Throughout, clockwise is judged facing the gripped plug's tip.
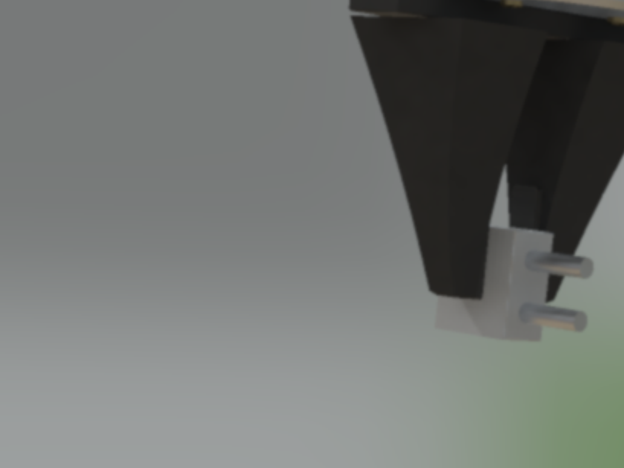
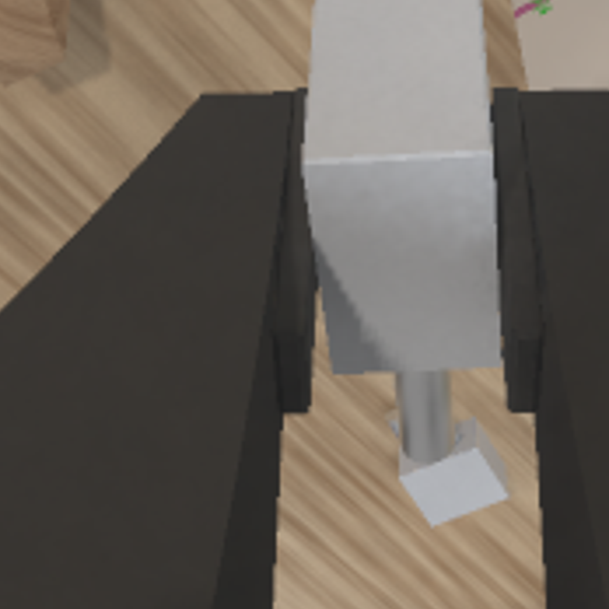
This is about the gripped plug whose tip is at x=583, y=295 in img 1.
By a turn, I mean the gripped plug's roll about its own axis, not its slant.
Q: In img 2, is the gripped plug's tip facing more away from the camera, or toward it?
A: away
